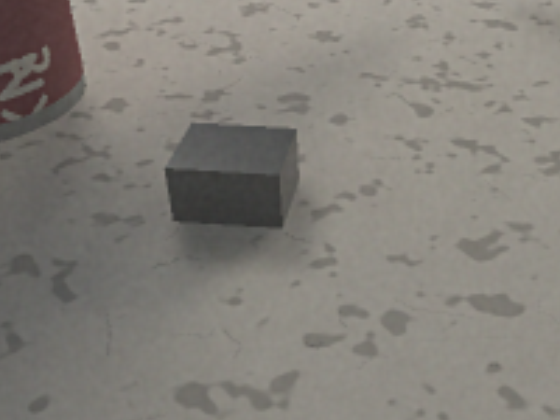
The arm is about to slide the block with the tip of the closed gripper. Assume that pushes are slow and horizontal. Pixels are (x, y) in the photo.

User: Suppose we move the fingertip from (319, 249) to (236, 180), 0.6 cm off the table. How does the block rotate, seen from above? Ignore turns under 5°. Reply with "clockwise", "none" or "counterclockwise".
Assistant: counterclockwise
